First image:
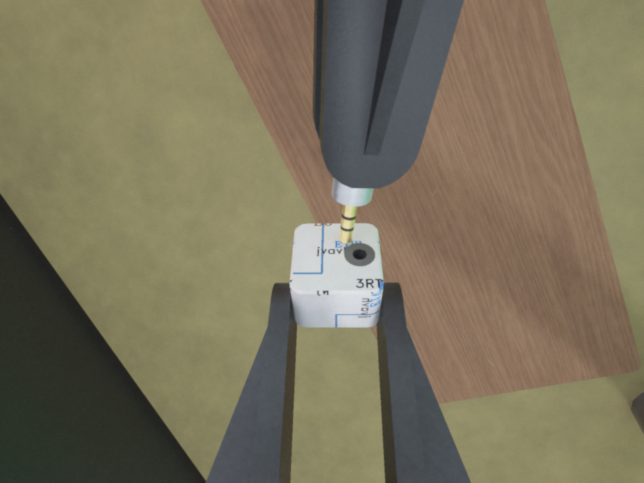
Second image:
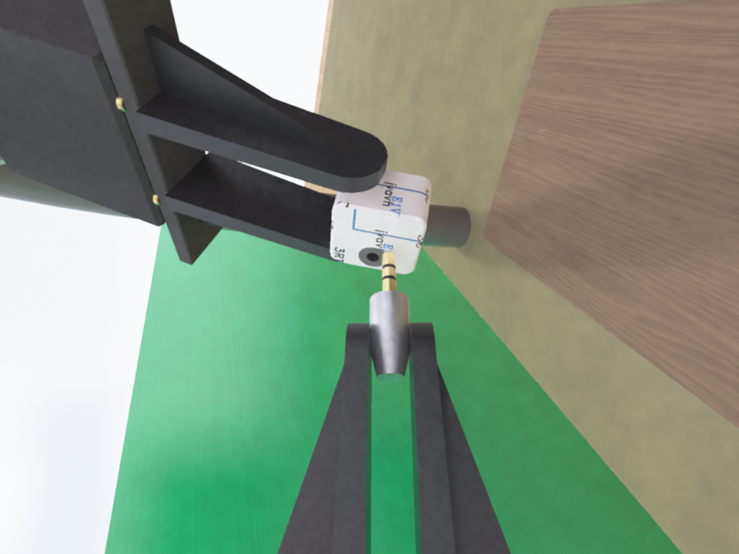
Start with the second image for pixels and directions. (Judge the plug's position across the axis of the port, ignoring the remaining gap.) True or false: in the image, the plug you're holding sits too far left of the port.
False
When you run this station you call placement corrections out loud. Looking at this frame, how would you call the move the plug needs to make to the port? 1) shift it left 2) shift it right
1
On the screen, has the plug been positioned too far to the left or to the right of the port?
It has been positioned too far to the right.
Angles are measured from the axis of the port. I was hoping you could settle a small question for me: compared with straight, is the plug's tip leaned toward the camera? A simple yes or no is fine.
Yes
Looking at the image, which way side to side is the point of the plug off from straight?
Left
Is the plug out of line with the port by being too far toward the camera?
Yes
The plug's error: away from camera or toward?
Toward the camera.
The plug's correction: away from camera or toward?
Away from the camera.
